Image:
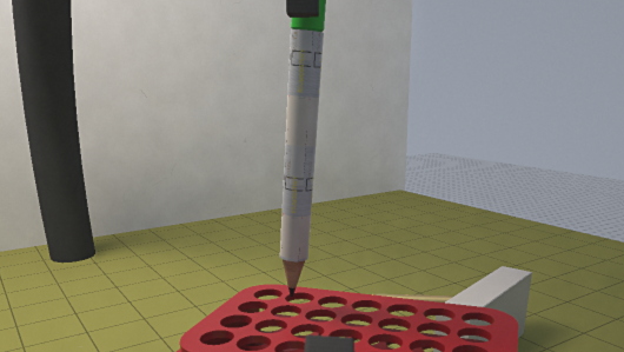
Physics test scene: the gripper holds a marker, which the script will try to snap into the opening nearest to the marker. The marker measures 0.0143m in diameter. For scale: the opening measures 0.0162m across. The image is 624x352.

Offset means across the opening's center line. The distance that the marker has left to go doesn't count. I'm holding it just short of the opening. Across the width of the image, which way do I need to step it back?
To the left.

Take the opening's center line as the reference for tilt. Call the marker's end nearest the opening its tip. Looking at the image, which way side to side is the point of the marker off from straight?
Left
